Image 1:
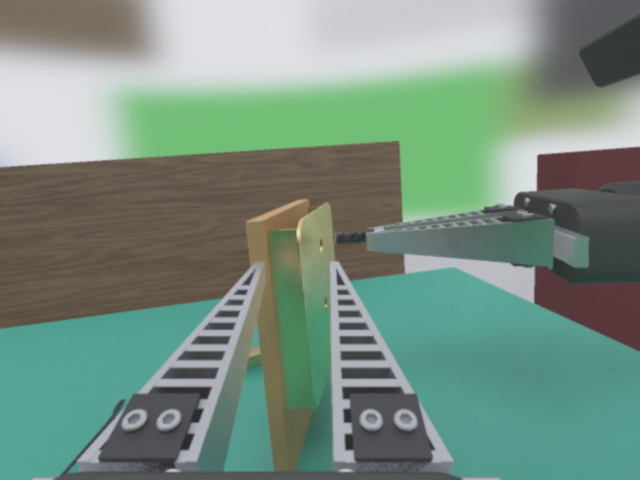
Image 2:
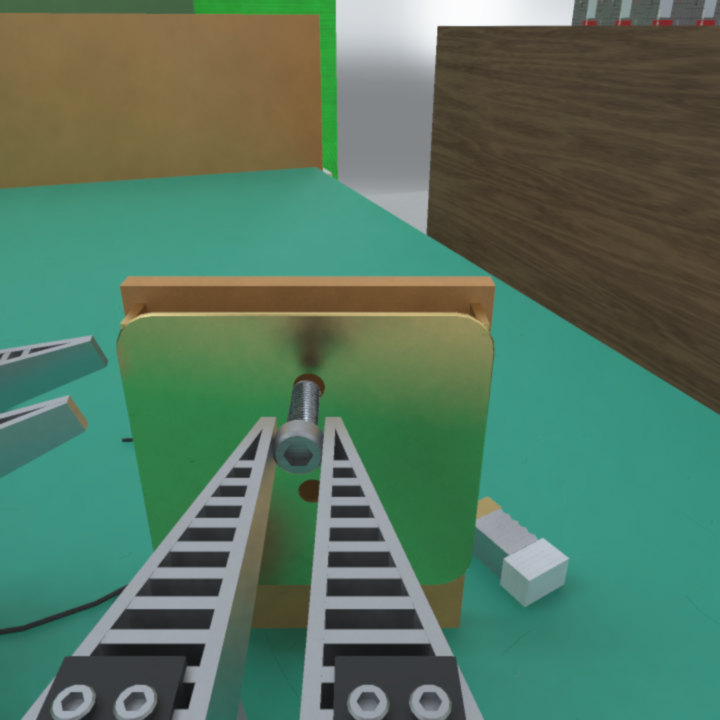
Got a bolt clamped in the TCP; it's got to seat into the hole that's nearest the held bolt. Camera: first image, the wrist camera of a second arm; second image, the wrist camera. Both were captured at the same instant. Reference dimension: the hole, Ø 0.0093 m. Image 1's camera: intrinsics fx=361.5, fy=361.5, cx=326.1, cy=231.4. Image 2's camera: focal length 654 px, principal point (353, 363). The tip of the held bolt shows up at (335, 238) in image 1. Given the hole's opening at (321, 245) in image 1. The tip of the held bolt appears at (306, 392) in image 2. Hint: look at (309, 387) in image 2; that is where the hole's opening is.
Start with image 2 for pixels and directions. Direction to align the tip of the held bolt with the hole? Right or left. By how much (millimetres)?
1 mm right
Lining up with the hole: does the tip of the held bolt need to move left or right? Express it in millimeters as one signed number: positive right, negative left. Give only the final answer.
1
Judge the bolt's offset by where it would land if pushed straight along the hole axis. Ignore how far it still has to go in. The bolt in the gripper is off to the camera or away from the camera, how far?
To the camera, 4 mm.
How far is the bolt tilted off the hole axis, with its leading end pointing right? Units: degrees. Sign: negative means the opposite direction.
0
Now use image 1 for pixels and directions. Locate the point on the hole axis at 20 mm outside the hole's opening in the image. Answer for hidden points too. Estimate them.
(353, 244)
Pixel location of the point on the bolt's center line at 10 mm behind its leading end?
(351, 238)
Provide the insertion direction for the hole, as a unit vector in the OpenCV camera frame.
[-0.99, 0.05, 0.16]
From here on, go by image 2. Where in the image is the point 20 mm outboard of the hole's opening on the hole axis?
(304, 424)
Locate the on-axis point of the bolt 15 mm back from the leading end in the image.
(302, 421)
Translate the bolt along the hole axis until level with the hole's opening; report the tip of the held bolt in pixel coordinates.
(308, 375)
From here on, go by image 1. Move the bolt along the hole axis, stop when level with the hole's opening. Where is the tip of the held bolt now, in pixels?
(320, 239)
